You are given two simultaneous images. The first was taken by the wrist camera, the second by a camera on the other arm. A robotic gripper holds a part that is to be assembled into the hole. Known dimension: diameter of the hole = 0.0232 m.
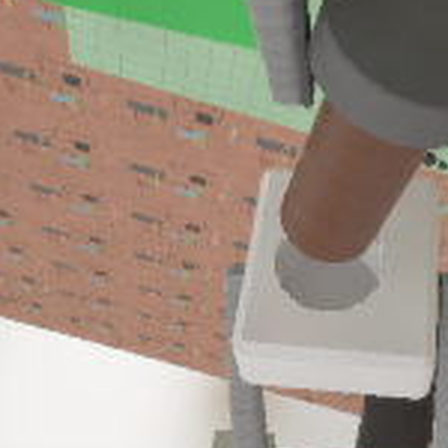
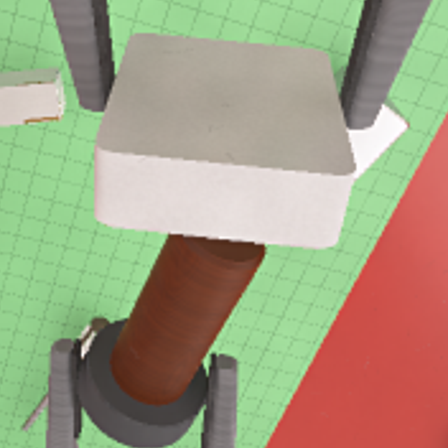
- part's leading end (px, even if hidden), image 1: [326, 221]
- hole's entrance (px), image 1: [330, 261]
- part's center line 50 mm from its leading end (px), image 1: [408, 61]
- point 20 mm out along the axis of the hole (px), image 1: [327, 210]
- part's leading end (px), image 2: [223, 230]
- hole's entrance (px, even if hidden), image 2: [229, 173]
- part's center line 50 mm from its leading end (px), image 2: [146, 373]
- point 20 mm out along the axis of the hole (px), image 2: [219, 250]
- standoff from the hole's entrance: 15.0 mm
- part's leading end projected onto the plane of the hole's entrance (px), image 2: [231, 171]
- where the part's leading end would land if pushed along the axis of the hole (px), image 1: [328, 258]
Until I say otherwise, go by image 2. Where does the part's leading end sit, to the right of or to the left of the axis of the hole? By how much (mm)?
right, 0.3 mm
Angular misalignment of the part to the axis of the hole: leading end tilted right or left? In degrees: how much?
right, 16°
